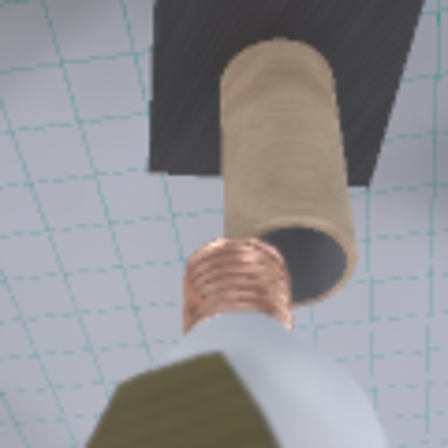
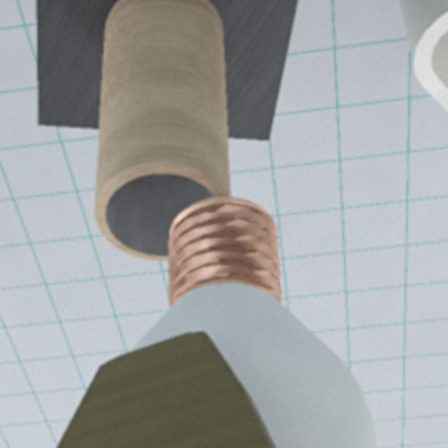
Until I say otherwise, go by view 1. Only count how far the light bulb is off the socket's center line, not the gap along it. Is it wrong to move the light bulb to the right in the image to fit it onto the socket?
No

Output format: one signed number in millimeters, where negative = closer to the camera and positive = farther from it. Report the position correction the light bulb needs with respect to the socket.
1.3

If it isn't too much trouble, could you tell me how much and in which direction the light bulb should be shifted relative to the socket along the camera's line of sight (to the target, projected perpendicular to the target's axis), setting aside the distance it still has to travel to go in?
1.3 mm away from the camera

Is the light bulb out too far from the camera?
No

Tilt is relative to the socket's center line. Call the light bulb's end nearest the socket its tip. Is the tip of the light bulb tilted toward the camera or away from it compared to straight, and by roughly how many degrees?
Away from the camera, 3°

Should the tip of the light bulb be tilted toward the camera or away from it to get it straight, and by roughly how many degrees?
Toward the camera, 3°

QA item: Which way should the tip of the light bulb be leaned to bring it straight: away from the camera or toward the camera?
The tip should be leaned 3° toward the camera.
